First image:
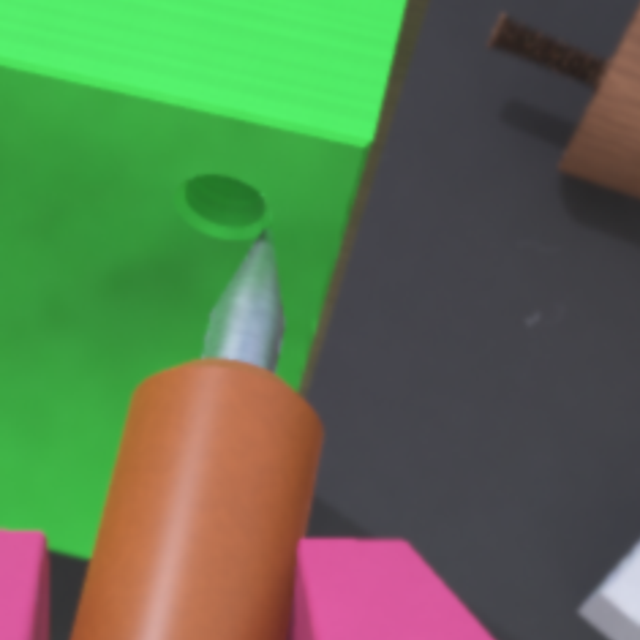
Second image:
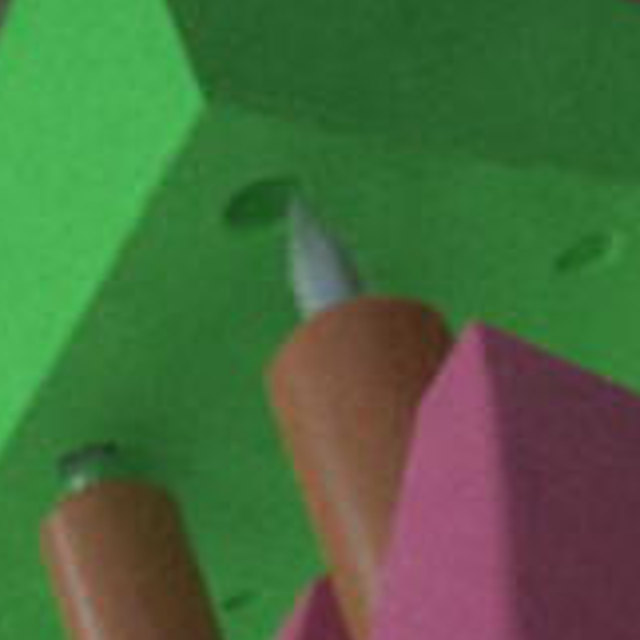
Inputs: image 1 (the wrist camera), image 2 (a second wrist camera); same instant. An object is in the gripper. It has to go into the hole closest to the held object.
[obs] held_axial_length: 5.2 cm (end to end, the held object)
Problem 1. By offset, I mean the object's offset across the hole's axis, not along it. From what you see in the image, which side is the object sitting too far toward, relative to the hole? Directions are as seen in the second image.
The right

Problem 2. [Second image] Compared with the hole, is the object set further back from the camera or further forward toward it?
Further forward

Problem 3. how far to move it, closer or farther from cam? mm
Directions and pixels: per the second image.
farther, 2.4 mm

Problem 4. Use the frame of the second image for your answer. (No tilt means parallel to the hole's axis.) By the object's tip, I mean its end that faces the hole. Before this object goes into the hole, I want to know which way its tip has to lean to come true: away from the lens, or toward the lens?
Toward the lens

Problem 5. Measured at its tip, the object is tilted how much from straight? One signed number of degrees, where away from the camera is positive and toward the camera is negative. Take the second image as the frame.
+4°
